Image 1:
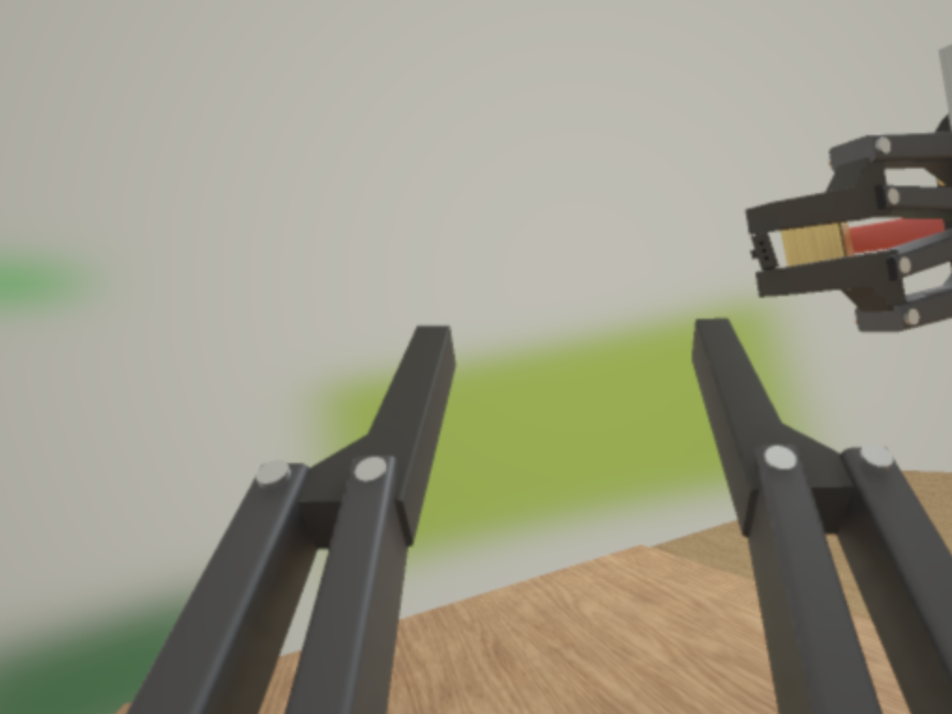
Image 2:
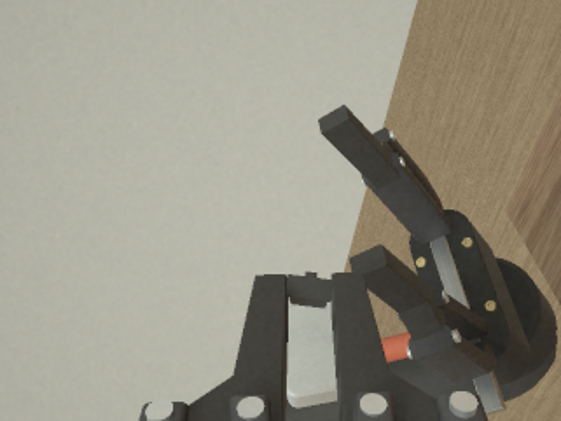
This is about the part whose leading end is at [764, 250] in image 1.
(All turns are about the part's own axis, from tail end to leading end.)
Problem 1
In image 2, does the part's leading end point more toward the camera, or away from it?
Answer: away
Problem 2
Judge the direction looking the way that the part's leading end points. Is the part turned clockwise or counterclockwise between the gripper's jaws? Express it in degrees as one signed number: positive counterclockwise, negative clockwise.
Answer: -9
